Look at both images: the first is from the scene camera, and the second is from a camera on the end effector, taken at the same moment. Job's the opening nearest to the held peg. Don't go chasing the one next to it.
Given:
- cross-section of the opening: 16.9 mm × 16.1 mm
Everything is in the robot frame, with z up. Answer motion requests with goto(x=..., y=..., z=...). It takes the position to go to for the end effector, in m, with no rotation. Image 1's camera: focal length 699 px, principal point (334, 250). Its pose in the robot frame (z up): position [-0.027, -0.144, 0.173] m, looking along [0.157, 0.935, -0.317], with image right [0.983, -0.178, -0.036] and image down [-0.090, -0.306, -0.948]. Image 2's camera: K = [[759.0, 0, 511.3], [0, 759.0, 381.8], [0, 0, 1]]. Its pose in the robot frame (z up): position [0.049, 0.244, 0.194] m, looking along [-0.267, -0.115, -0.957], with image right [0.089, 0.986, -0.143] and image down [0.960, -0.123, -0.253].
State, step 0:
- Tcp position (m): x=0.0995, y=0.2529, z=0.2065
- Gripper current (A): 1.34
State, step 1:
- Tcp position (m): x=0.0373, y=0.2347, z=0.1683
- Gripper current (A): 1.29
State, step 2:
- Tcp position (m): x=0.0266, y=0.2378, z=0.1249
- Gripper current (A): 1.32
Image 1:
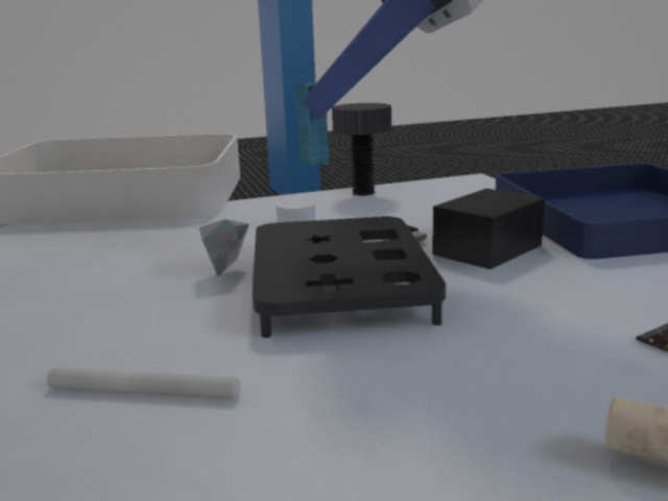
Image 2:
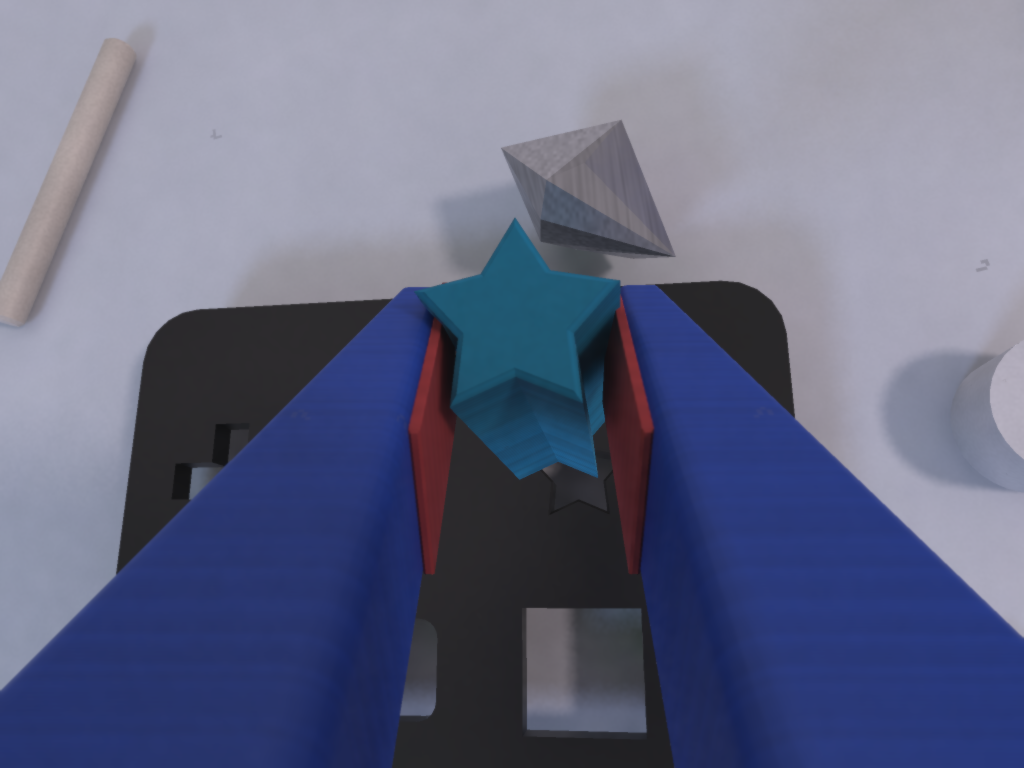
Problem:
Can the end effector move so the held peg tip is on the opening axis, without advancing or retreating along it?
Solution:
goto(x=0.0266, y=0.2378, z=0.1249)
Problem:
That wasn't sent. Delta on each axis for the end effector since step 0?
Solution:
x=-0.0729, y=-0.0151, z=-0.0816
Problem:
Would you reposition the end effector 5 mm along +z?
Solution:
goto(x=0.0266, y=0.2378, z=0.1299)
